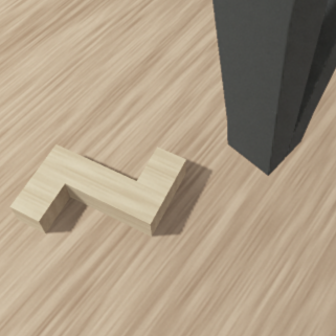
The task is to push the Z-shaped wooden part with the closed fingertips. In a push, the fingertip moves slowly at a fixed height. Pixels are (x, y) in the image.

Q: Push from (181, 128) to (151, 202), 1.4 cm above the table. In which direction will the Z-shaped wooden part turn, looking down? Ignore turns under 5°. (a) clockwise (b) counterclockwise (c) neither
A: a
